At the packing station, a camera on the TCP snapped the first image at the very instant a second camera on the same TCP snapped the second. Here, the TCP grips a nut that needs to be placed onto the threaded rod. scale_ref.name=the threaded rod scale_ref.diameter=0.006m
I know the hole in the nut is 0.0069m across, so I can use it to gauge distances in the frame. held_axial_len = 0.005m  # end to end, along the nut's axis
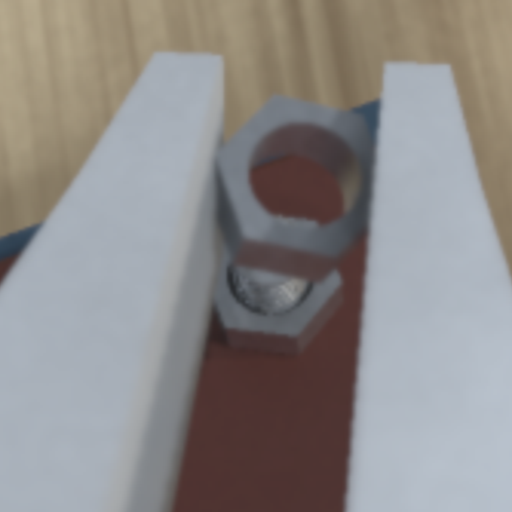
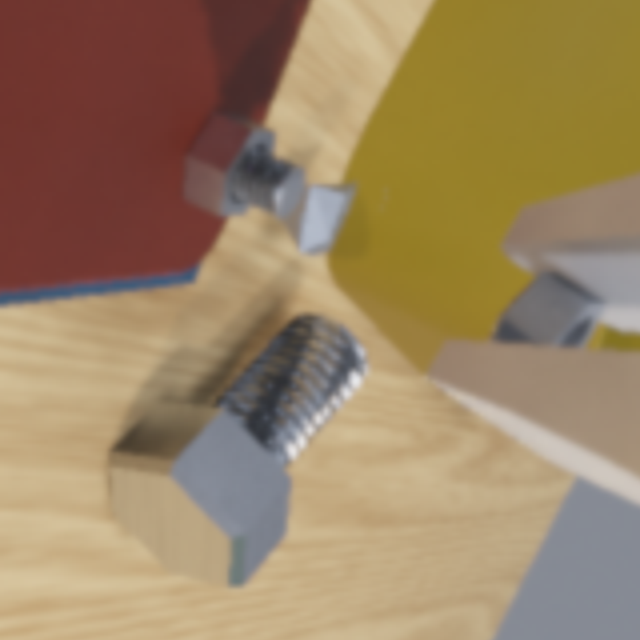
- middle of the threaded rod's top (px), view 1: [268, 249]
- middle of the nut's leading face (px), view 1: [290, 205]
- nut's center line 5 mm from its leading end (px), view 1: [304, 175]
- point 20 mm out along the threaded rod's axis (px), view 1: [254, 144]
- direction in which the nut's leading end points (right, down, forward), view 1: [-0.29, 0.43, 0.85]
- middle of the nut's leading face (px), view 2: [519, 313]
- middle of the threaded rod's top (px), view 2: [292, 193]
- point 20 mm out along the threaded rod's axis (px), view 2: [468, 274]
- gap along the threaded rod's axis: 27.7 mm
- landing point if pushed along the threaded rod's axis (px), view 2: [258, 192]
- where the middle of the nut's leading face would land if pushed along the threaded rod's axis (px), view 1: [304, 343]
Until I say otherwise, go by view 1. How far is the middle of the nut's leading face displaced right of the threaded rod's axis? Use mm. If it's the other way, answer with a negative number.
1.9
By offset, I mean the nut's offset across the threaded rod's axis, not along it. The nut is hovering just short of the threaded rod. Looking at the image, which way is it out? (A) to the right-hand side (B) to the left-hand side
A
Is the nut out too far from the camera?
No
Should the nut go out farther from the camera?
Yes
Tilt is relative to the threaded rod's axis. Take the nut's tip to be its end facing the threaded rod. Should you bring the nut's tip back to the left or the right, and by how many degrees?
The right, 12°
